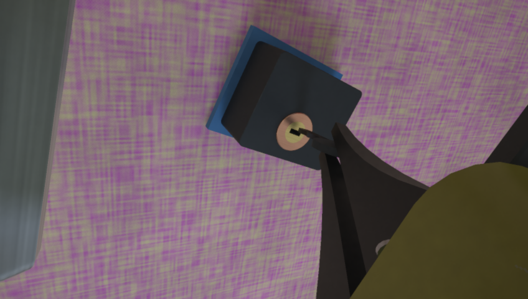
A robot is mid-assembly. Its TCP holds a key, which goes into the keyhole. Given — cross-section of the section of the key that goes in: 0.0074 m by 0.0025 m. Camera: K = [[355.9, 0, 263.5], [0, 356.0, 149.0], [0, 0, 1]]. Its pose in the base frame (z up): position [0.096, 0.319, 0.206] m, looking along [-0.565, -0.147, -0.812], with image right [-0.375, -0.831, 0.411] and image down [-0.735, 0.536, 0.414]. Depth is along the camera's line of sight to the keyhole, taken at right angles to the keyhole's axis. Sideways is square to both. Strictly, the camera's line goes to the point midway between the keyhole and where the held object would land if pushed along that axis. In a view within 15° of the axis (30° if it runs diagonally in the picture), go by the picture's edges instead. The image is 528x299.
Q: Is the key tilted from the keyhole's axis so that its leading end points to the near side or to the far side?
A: Far side
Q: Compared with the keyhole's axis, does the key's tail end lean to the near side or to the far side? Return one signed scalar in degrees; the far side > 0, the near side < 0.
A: -9
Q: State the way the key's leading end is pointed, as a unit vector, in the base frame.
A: [-0.18, 0.02, -0.98]
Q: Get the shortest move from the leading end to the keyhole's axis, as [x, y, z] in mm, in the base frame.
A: [-1.7, 2.3, 0.0]
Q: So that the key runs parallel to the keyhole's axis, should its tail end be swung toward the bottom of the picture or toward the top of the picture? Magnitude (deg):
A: Down, 5°
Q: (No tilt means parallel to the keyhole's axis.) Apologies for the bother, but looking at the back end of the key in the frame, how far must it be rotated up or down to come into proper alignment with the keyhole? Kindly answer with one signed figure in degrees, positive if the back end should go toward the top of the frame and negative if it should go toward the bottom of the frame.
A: -5°
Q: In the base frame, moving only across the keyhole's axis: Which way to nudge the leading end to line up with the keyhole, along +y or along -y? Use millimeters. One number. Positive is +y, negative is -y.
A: 2.3
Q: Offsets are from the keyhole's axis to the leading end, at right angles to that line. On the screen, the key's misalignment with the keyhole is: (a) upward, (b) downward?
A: (a) upward
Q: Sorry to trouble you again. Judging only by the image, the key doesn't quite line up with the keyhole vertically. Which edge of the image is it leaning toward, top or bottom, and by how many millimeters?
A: Top, 2.8 mm
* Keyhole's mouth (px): (295, 132)
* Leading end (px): (300, 129)
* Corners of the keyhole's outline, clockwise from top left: (291, 128), (301, 132), (299, 136), (288, 132)
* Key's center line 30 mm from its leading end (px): (326, 142)
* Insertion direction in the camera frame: [-0.41, -0.41, 0.81]
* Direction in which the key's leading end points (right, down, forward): [-0.35, -0.26, 0.90]
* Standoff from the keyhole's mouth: 3.0 mm
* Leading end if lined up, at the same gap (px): (297, 134)
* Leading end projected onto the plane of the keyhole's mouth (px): (297, 128)
